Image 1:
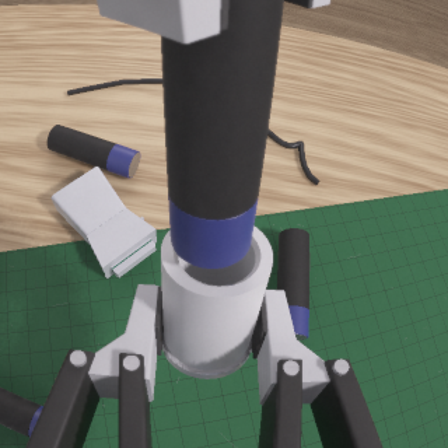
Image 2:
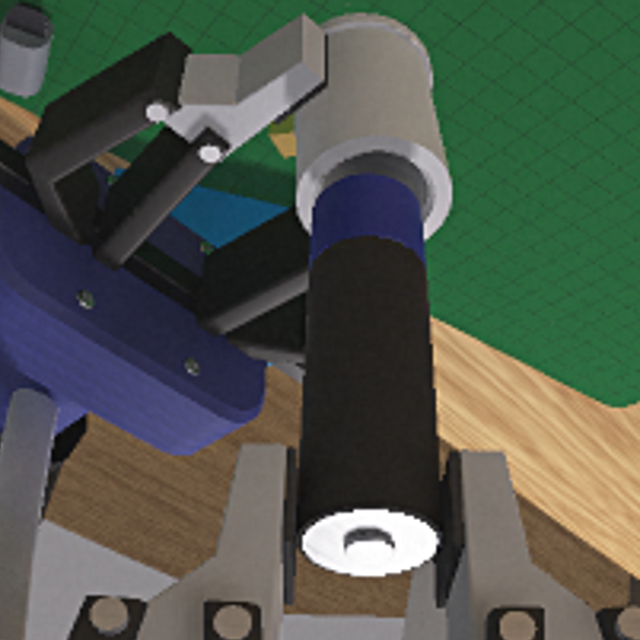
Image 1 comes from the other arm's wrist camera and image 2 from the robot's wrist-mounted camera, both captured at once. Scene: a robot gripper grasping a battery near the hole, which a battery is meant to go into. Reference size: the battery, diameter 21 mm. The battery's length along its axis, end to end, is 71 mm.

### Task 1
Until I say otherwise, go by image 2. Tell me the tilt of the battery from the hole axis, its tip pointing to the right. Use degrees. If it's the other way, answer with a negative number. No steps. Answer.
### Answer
+3

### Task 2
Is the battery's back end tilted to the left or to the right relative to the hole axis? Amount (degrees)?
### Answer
Left, 3 degrees

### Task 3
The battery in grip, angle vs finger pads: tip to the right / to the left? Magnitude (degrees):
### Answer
0 degrees

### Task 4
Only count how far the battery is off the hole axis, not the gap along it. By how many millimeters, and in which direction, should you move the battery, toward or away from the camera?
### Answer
1.3 mm away from the camera
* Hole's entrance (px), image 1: (217, 251)
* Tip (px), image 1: (211, 237)
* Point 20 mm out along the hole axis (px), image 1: (223, 194)
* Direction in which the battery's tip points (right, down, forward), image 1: [-0.01, 0.69, 0.73]
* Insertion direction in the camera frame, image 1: [-0.04, 0.72, 0.69]
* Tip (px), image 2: (366, 215)
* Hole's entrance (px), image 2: (374, 199)
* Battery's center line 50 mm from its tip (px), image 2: (369, 430)
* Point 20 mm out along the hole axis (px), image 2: (382, 269)
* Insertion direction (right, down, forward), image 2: [-0.02, -0.69, 0.72]
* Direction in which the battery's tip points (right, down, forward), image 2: [0.04, -0.69, 0.72]
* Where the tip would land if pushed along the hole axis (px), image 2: (364, 195)
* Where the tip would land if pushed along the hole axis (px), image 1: (209, 253)
